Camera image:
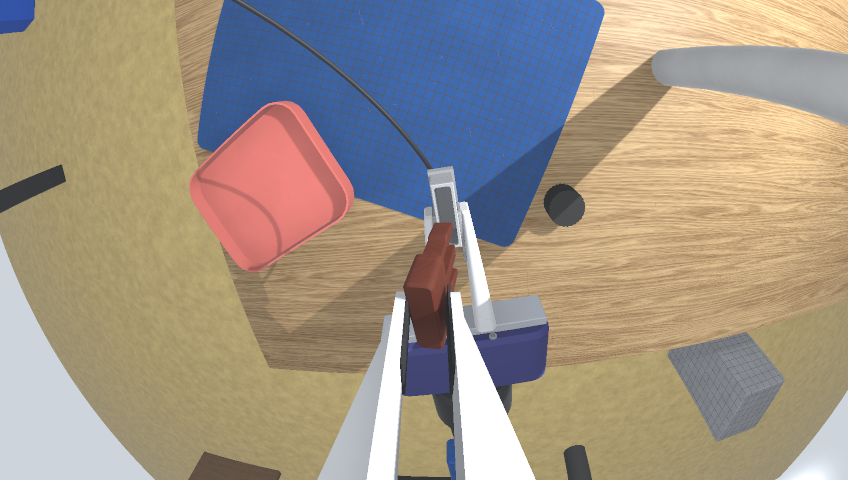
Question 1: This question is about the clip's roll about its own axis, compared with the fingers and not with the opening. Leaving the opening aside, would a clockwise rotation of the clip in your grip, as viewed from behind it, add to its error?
No

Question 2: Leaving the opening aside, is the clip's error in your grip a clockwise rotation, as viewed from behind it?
No

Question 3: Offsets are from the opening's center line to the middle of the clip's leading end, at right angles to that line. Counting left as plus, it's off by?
1.2 mm

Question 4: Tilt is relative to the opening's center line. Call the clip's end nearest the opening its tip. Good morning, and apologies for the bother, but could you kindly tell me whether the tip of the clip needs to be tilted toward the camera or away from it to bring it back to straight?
Away

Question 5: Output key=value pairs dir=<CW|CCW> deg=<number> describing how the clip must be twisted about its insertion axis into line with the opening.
dir=CCW deg=3

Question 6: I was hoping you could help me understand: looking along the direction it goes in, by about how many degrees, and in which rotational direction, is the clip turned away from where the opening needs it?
3° clockwise

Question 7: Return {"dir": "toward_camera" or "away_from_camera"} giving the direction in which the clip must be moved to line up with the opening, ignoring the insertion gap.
{"dir": "toward_camera"}

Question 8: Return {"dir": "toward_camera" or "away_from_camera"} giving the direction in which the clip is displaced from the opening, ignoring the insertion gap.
{"dir": "away_from_camera"}

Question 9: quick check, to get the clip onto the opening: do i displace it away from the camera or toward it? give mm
toward the camera, 4.6 mm

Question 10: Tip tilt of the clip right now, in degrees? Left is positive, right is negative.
-14°

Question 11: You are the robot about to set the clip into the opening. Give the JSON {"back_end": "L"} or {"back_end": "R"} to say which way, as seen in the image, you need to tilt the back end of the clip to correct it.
{"back_end": "R"}
